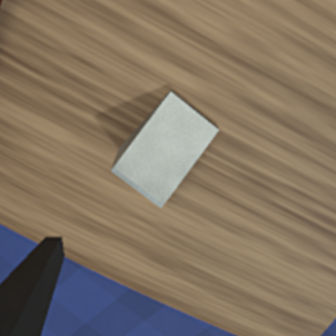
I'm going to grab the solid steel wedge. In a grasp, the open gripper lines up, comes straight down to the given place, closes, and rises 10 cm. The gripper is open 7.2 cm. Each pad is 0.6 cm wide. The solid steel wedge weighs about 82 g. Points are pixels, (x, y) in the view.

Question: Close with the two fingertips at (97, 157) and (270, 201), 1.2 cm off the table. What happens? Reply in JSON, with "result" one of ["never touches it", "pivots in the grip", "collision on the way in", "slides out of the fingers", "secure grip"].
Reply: {"result": "secure grip"}
